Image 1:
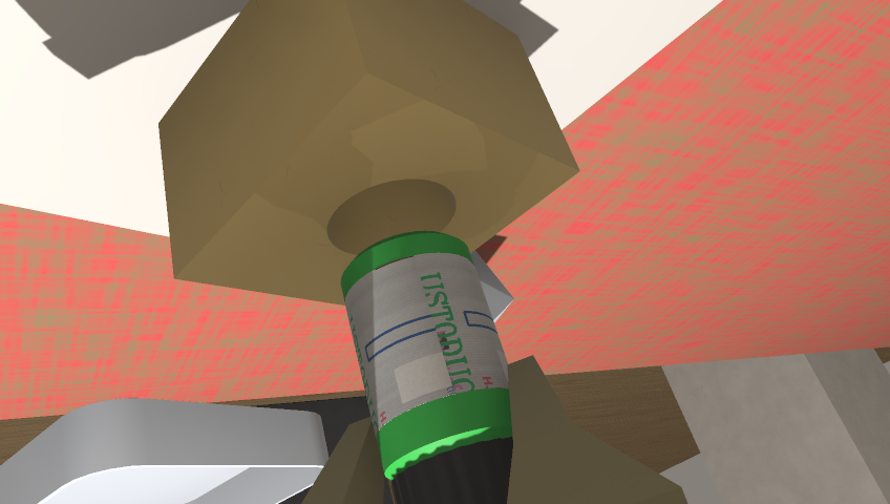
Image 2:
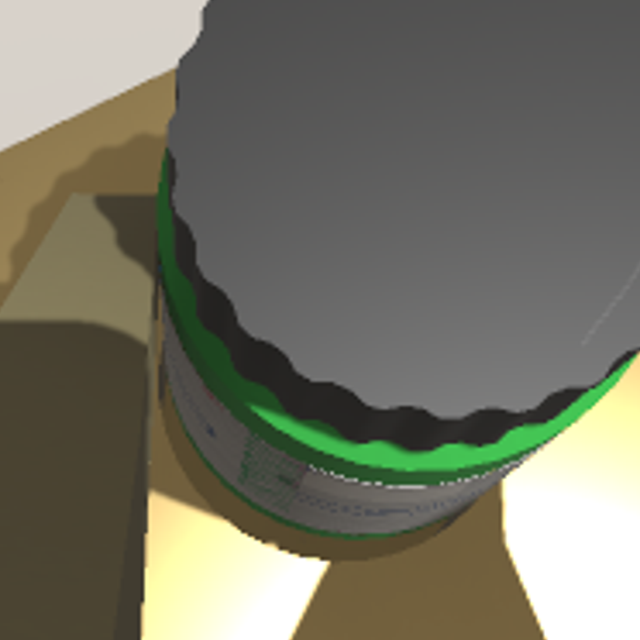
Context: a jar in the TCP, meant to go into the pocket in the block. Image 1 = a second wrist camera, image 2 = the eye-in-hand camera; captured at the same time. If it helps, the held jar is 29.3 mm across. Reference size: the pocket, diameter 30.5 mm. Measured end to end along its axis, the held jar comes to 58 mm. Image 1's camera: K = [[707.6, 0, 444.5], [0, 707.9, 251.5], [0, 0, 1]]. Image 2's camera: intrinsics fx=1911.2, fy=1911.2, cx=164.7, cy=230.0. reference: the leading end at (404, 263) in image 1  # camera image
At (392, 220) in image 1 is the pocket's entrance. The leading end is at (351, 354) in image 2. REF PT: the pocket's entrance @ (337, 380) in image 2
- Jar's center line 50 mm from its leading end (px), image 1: (468, 486)
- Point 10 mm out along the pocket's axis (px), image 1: (403, 256)
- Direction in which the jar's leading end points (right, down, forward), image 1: [-0.27, -0.84, 0.48]
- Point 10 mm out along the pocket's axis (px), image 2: (347, 358)
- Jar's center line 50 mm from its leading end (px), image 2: (428, 181)
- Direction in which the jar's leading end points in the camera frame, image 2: [0.01, 0.25, 0.97]
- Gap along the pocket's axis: 11.6 mm
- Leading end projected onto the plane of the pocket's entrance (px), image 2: (340, 380)
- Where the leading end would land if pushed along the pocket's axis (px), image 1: (391, 220)
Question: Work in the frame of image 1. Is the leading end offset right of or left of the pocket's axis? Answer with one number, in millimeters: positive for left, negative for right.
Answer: 0.2
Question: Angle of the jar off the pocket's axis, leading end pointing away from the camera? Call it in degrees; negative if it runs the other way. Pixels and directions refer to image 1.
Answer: 0.0
